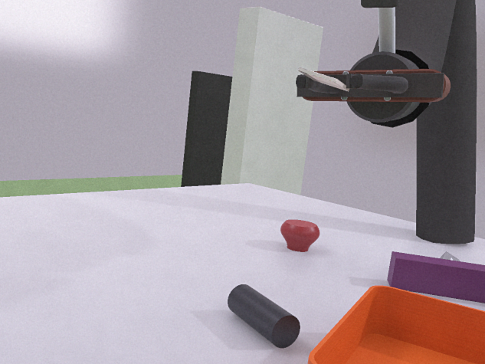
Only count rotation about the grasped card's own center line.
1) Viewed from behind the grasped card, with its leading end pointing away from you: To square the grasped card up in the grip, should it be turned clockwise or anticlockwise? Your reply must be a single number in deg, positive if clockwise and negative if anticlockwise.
17.4
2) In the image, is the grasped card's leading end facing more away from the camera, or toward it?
Toward
